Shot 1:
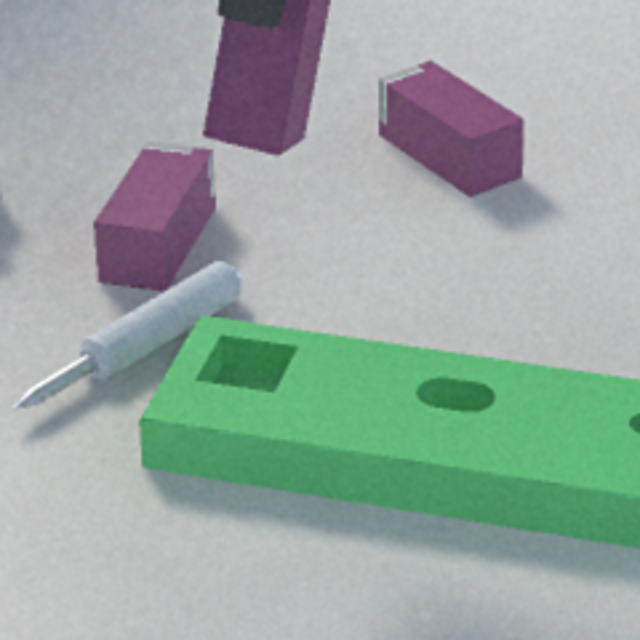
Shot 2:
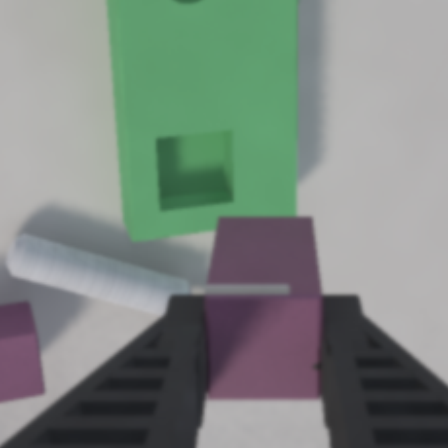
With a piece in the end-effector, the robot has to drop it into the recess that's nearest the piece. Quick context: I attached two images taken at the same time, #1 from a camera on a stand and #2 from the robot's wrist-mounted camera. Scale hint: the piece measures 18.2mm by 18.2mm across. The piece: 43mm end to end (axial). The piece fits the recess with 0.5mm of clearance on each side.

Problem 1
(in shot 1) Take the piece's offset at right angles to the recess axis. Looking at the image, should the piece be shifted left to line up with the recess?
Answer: Yes

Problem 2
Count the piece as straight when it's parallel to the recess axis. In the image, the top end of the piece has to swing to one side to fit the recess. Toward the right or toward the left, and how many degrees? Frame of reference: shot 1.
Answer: Toward the left, 12°

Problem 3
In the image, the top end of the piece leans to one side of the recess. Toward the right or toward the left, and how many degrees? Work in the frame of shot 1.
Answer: Toward the right, 12°

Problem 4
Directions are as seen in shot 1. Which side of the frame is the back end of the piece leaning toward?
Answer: Right

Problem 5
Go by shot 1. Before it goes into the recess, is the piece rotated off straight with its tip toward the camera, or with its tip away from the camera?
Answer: It's rotated with its tip toward the camera.
